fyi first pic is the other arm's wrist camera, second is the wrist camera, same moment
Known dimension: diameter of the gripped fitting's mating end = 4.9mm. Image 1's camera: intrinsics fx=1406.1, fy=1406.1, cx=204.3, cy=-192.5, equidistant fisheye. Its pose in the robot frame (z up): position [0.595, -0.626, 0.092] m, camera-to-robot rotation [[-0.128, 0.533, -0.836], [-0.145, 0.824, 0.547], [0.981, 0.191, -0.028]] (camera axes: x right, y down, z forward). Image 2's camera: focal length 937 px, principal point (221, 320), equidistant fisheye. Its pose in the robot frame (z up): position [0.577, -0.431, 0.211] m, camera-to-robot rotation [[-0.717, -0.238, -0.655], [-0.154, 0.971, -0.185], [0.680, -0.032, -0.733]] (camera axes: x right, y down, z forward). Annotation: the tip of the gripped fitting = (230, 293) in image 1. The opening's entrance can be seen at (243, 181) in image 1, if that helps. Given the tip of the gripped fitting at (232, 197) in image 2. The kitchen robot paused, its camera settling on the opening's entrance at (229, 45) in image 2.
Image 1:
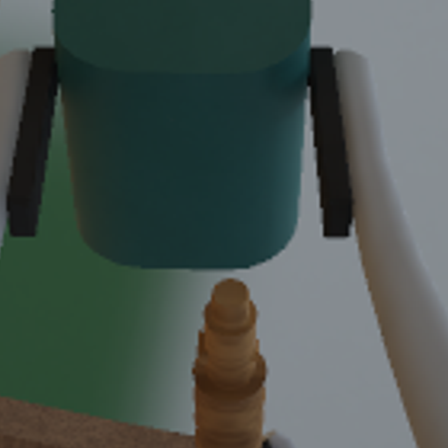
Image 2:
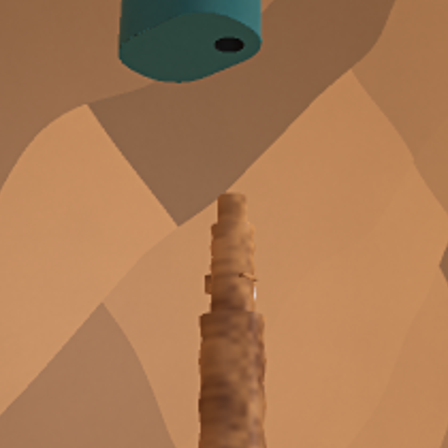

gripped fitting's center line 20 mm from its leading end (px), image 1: (229, 370)
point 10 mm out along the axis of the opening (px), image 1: (242, 232)
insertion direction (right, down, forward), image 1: [-0.01, -0.80, -0.59]
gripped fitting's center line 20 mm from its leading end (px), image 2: (232, 317)
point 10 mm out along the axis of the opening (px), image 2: (229, 96)
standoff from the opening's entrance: 27.0 mm
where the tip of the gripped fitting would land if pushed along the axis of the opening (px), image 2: (232, 53)
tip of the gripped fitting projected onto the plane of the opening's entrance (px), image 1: (232, 164)
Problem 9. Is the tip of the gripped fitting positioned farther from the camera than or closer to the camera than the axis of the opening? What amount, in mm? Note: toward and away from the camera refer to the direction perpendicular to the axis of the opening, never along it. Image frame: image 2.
2.9 mm farther
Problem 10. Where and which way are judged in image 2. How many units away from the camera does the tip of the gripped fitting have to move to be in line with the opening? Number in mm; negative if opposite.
-2.9
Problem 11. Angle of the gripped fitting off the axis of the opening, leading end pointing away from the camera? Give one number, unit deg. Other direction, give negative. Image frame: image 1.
0
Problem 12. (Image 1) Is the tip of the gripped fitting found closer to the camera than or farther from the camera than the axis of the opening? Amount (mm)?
2.6 mm farther
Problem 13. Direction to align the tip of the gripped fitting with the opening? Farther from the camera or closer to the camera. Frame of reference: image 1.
closer
